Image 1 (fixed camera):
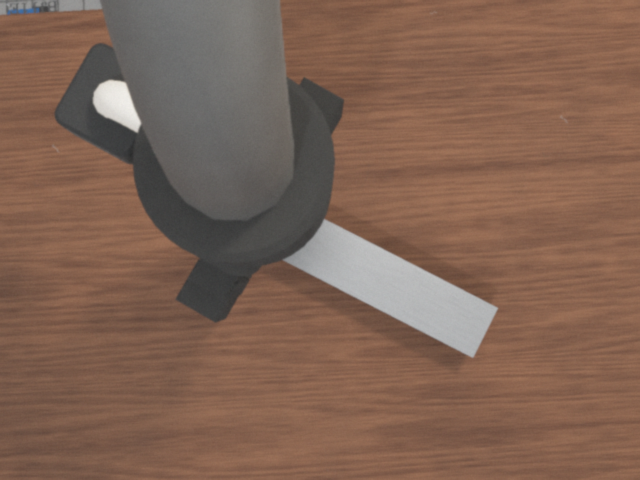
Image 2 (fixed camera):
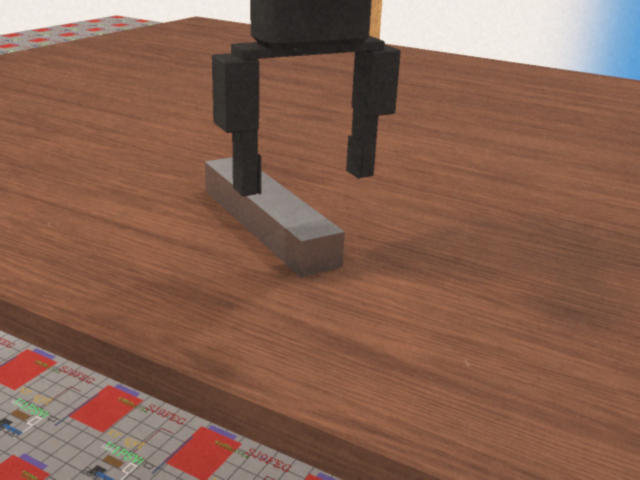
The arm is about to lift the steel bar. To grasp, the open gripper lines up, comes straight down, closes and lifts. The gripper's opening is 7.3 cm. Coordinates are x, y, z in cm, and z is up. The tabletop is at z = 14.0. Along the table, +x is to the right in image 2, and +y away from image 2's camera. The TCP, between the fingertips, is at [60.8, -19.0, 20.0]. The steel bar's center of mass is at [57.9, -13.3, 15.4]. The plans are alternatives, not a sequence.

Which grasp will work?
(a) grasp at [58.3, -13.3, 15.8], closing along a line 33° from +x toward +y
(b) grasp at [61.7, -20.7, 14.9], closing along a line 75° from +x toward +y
(a)

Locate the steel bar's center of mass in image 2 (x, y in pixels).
[267, 209]
